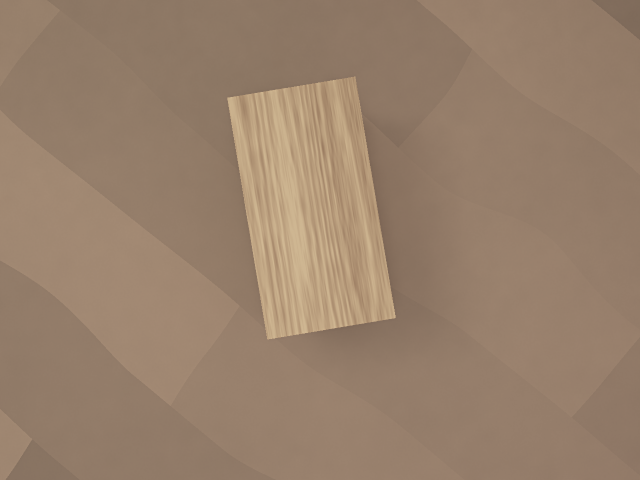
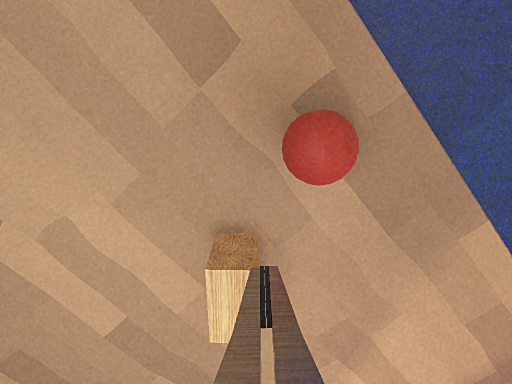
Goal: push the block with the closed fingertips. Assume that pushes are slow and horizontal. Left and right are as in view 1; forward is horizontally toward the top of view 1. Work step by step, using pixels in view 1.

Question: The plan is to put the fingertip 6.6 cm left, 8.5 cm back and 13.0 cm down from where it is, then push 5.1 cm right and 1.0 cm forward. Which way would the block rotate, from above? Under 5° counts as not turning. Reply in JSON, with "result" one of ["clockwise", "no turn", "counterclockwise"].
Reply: Center of mass: (312, 212)
Path: (178, 179) to (299, 155)
Looking along the push, its line passes 2.6 cm left of the center of mass.
Pushing on the left turns it clockwise.
Answer: {"result": "clockwise"}
